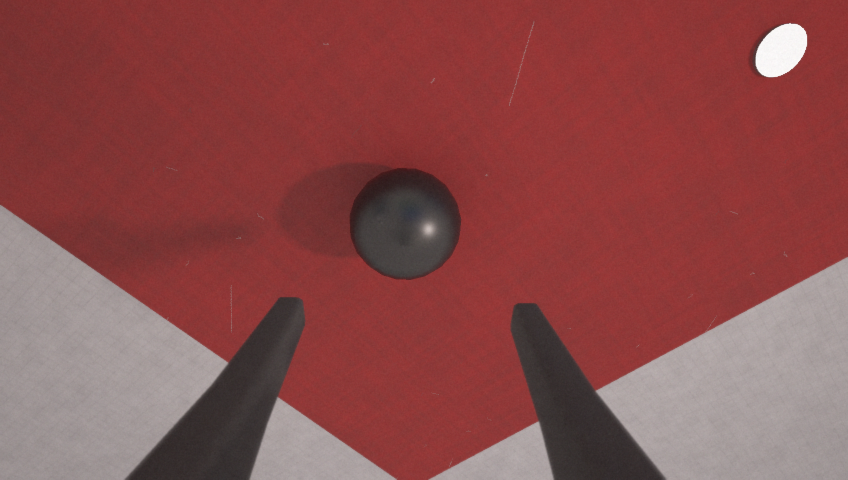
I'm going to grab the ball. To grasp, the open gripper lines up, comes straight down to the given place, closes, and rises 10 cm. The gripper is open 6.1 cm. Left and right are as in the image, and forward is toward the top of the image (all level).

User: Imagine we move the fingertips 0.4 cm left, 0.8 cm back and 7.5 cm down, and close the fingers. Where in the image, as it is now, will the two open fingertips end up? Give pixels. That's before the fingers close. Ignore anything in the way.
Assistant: [338, 228] and [467, 231]

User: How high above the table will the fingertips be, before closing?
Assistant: 3.3 cm

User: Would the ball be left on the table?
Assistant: No.

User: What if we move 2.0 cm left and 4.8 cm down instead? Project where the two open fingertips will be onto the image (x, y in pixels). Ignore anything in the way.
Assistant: [284, 238] and [437, 242]

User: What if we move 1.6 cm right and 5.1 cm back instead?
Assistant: [371, 428] and [543, 431]
